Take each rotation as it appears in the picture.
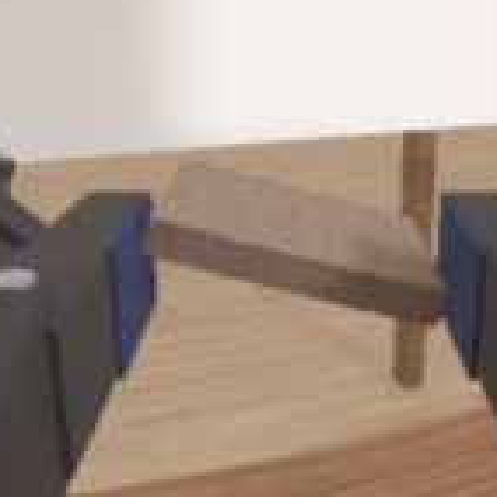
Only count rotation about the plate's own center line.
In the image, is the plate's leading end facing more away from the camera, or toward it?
Away

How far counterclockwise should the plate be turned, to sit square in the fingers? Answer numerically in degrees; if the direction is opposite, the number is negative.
+15
